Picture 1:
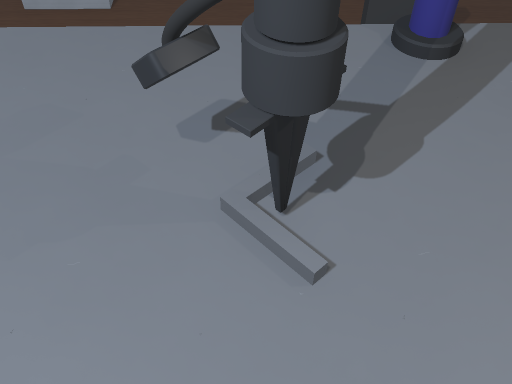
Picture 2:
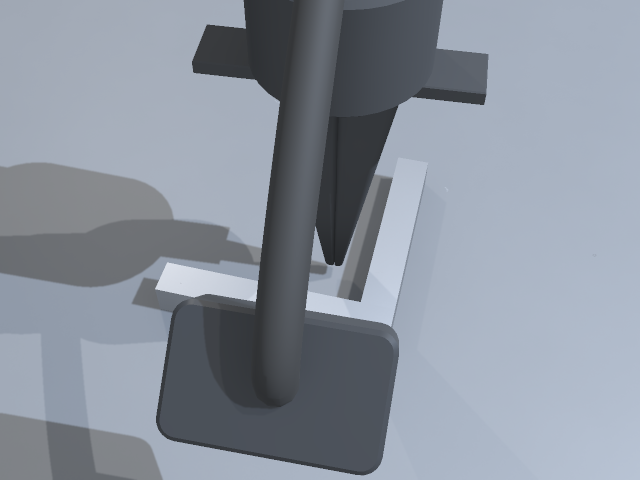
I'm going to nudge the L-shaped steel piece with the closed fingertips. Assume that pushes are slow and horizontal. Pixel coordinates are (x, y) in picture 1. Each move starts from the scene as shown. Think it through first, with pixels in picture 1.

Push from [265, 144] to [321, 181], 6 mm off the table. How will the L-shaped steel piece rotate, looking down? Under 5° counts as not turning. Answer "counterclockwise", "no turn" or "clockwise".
Center of mass: [273, 205]
Looking along the push, its line passes 56 mm left of the center of mass.
Pushing on the left turns it clockwise.
Answer: clockwise

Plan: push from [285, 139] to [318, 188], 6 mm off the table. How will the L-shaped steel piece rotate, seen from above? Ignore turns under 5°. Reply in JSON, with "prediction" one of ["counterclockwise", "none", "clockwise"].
Center of mass: [273, 205]
Looking along the push, its line passes 48 mm left of the center of mass.
Pushing on the left turns it clockwise.
Answer: {"prediction": "clockwise"}

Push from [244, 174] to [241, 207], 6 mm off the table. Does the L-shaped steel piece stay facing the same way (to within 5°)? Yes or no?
Center of mass: [273, 205]
Looking along the push, its line passes 28 mm right of the center of mass.
Pushing on the right turns it counterclockwise.
Answer: No

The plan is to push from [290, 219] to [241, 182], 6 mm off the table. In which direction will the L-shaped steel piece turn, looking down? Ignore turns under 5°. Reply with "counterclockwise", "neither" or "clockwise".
Center of mass: [273, 205]
The line of the push goes through the center of mass.
That leaves almost no lever to turn it.
Answer: neither

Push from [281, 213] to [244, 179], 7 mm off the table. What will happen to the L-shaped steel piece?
Center of mass: [273, 205]
The line of the push goes through the center of mass.
That leaves almost no lever to turn it.
Answer: It slides along with almost no turn.

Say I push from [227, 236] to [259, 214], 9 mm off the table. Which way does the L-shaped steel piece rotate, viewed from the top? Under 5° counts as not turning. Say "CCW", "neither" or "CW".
Center of mass: [273, 205]
The line of the push goes through the center of mass.
That leaves almost no lever to turn it.
Answer: neither

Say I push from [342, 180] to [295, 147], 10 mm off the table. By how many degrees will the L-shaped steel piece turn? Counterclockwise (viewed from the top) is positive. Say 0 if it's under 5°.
Center of mass: [273, 205]
Looking along the push, its line passes 69 mm right of the center of mass.
Pushing on the right turns it counterclockwise.
Answer: 15

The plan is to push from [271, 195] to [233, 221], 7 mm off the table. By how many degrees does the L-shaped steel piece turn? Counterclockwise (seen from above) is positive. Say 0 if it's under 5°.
Center of mass: [273, 205]
Looking along the push, its line passes 11 mm right of the center of mass.
Pushing on the right turns it counterclockwise.
Answer: 11
